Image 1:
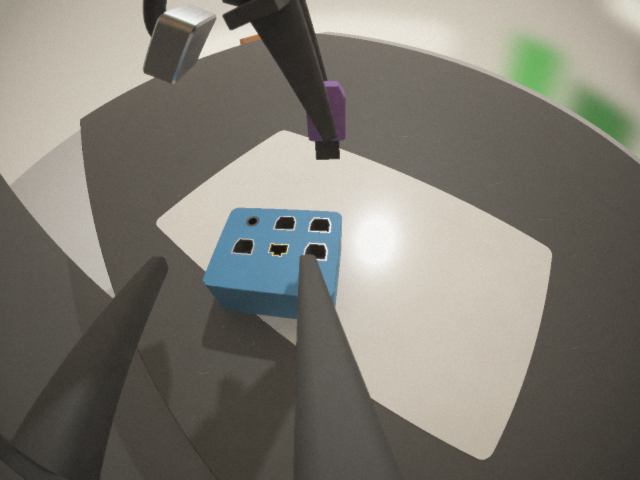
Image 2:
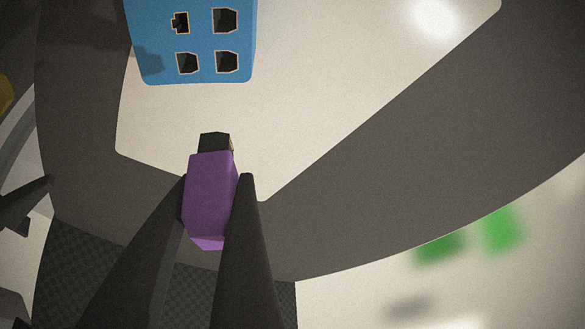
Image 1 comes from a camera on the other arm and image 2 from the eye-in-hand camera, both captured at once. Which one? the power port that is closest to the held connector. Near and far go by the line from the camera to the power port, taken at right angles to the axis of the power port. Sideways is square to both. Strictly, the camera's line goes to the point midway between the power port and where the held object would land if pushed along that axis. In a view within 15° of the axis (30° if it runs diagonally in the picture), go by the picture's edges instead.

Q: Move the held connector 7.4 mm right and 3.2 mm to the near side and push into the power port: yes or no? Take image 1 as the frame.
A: No. That move goes the wrong way. Swing the held connector's back end 4° to the near side, pivoting on its tip. Twist it 6° clockwise, as seen from its back end. Shift the held connector 7.4 mm left and 3.2 mm to the near side. Then push it straight in.
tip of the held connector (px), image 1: (327, 154)
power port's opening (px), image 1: (320, 224)
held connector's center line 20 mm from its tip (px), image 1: (326, 124)
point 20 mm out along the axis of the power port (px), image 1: (318, 204)
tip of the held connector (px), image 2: (218, 142)
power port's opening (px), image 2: (226, 61)
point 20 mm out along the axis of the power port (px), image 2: (220, 80)
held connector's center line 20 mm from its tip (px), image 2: (214, 182)
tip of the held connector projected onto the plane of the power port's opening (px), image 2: (234, 71)
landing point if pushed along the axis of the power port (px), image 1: (330, 221)
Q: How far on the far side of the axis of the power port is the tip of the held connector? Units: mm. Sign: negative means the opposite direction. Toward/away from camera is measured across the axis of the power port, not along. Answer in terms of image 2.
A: 5.3
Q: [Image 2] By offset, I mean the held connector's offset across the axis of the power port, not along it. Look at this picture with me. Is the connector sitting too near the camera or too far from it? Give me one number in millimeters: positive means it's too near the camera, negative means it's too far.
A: -5.3 mm
